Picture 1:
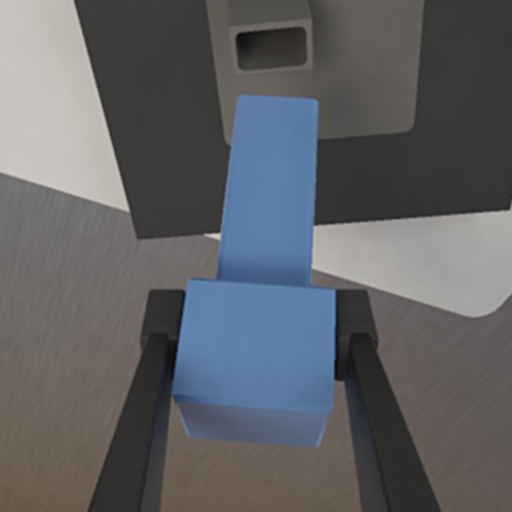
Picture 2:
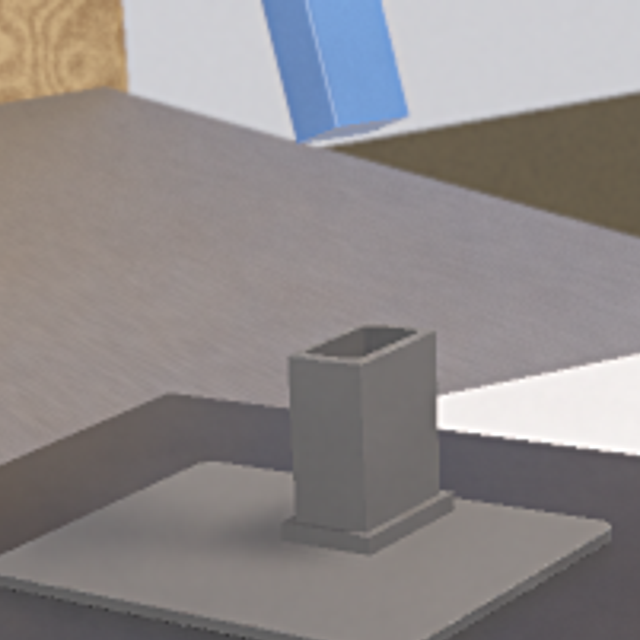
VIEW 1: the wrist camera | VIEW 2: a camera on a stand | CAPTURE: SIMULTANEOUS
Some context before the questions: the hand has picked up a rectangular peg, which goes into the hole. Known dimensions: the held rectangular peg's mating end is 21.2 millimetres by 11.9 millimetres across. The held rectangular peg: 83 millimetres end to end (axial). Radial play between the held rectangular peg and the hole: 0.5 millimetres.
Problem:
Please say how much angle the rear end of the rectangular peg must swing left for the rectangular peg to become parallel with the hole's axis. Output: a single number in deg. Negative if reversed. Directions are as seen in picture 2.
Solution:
-12
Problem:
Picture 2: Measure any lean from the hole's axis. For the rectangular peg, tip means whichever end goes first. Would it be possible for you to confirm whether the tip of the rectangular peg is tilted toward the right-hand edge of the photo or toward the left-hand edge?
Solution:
It is tilted toward the right-hand edge.
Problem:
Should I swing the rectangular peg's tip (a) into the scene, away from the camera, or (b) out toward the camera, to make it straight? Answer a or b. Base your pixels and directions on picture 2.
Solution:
a
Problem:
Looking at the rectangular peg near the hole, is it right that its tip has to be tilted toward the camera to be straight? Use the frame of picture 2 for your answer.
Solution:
No
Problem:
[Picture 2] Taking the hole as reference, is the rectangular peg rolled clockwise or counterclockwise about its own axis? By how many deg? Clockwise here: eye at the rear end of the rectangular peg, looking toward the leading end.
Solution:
clockwise, 5°
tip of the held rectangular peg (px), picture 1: (277, 112)
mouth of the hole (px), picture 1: (271, 49)
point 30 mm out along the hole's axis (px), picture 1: (275, 94)
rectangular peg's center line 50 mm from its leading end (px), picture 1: (263, 280)
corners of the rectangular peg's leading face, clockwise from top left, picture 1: (236, 94), (319, 99), (315, 129), (237, 125)
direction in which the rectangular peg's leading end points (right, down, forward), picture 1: [0.08, -0.87, 0.49]
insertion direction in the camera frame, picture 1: [-0.01, -0.65, 0.76]
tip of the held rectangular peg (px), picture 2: (353, 130)
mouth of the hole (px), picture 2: (361, 341)
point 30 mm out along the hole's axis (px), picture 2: (355, 186)
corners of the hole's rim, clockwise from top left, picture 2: (301, 353), (366, 324), (422, 330), (357, 359)
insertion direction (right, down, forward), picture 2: [0.11, 0.91, 0.39]
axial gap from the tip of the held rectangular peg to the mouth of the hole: 40.4 mm
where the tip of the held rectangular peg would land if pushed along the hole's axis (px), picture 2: (361, 341)
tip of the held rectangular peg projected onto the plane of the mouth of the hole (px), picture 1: (271, 49)
